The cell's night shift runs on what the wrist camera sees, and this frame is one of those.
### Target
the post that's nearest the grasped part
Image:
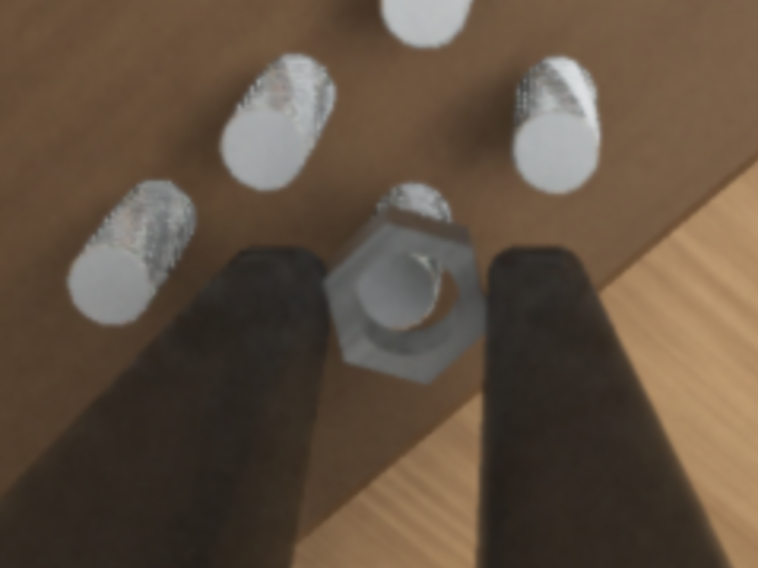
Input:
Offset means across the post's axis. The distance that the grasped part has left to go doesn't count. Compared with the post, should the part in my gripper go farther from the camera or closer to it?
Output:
It should go farther from the camera.

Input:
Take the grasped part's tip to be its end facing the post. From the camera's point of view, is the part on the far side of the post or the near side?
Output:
The near side

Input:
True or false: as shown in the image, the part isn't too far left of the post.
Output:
True
